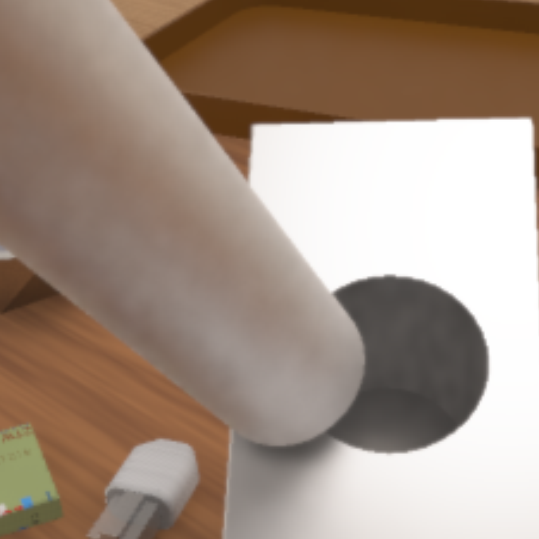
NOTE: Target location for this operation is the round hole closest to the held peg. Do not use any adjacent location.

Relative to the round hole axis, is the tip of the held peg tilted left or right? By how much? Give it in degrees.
16° right
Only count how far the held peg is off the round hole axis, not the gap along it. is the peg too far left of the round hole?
yes
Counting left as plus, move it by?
-15 mm
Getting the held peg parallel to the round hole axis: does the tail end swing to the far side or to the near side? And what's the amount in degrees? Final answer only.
1° to the far side
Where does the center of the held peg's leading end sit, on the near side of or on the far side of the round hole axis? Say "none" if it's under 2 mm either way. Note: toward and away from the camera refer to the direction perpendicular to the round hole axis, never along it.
none
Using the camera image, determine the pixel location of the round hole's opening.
[389, 361]
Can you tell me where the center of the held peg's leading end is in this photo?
[286, 368]
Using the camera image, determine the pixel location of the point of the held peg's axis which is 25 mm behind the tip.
[217, 298]
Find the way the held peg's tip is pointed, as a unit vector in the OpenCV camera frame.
[0.40, 0.33, 0.85]
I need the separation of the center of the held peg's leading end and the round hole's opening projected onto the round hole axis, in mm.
4
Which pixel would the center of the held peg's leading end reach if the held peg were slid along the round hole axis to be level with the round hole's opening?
[288, 378]
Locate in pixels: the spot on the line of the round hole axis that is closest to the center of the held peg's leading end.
[389, 350]
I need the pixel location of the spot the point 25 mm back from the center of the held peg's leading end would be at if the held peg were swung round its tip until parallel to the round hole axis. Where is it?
[271, 285]
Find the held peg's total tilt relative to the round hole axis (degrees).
16
